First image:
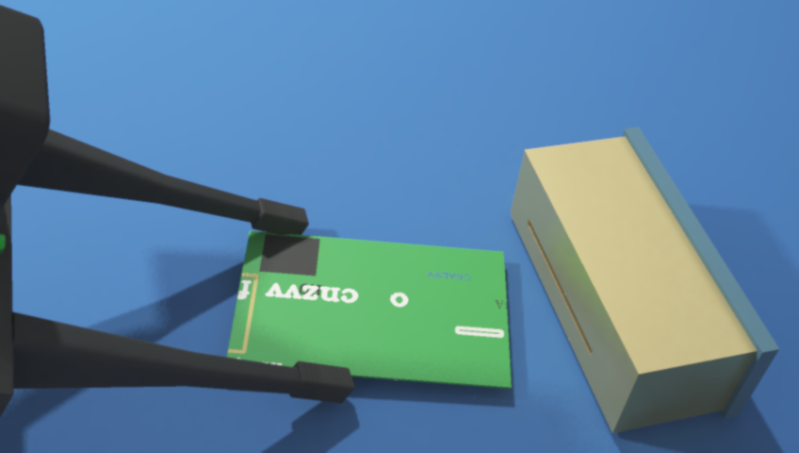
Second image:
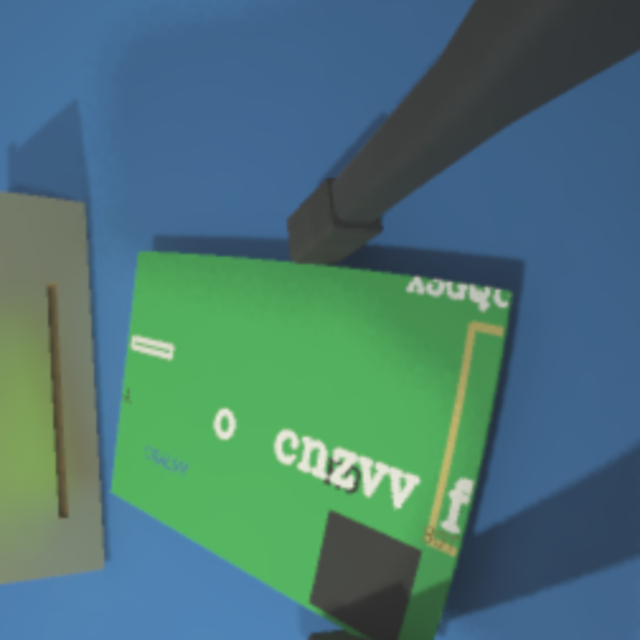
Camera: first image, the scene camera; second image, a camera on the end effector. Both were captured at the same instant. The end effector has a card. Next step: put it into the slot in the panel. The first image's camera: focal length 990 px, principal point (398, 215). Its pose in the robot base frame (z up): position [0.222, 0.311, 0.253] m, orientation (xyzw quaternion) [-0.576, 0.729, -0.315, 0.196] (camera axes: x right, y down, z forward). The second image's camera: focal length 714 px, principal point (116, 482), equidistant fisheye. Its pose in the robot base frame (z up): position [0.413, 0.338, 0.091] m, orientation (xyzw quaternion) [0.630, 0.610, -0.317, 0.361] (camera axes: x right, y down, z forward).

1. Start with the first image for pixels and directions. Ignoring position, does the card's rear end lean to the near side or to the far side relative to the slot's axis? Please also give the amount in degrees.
Far side, 9°
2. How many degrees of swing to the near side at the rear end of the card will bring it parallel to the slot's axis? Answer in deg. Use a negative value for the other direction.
+9
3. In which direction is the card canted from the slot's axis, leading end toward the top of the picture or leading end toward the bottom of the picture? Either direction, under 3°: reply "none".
Down
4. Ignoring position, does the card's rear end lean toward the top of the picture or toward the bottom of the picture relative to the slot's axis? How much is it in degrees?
Up, 14°
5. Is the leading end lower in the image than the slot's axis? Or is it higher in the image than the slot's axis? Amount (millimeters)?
Lower, 7.7 mm
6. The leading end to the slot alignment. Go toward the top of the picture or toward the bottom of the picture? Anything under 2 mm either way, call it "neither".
Up
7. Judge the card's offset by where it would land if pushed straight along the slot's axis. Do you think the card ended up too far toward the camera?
No
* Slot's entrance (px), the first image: (557, 283)
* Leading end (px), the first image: (507, 316)
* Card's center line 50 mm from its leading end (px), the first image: (351, 303)
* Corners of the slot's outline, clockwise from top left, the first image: (528, 218), (592, 350), (590, 355), (527, 223)
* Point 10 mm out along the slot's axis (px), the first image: (528, 288)
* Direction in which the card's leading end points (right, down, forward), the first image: [1.00, 0.08, 0.04]
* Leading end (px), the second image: (125, 374)
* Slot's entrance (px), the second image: (57, 399)
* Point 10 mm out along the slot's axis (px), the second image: (78, 395)
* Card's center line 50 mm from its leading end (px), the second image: (287, 428)
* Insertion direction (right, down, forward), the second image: [-0.54, 0.00, 0.84]
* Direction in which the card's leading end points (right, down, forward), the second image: [-0.52, -0.30, 0.80]
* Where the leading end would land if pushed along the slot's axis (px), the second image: (85, 383)
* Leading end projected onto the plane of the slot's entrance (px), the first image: (557, 307)
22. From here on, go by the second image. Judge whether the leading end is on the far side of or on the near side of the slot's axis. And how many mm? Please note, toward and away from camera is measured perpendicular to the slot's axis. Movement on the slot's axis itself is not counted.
Far side, 8.5 mm
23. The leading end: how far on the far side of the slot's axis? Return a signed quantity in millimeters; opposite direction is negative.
+8.5
